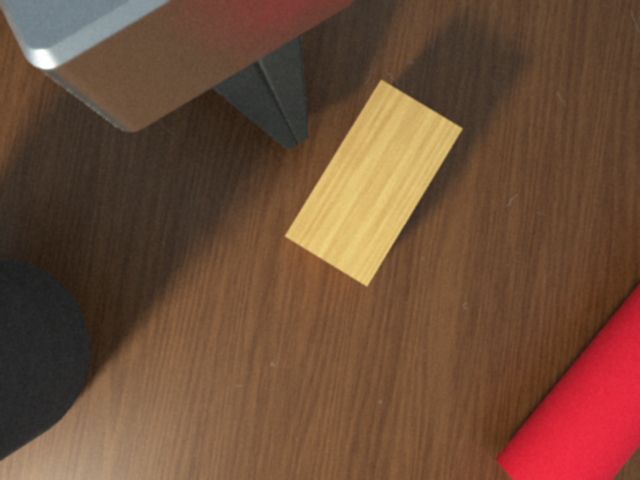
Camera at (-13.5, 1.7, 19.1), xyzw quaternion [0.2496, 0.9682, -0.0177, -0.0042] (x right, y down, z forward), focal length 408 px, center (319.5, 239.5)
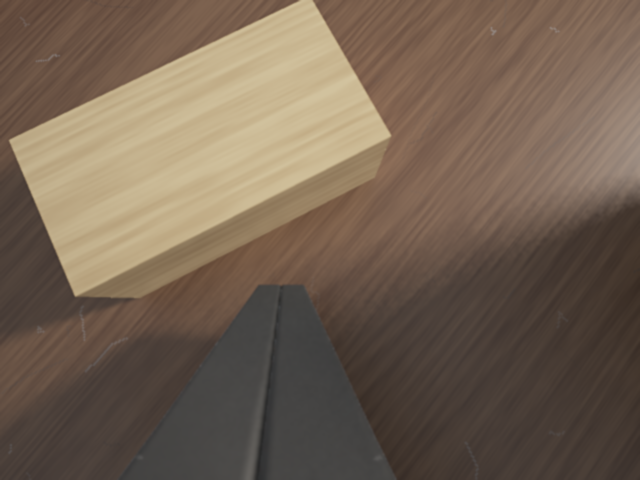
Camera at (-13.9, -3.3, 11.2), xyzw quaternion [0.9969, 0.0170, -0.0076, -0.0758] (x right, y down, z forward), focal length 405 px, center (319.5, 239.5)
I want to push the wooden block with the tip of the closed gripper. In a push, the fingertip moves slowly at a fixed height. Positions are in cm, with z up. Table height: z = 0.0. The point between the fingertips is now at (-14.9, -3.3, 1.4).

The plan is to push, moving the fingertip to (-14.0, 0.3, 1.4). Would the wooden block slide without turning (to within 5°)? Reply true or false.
false

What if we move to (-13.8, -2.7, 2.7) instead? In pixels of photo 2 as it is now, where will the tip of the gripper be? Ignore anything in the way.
(332, 275)

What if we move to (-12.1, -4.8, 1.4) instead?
(401, 373)

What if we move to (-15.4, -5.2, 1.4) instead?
(256, 382)

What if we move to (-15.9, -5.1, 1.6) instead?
(236, 382)

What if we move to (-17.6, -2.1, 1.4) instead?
(177, 250)

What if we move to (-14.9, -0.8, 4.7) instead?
(270, 154)
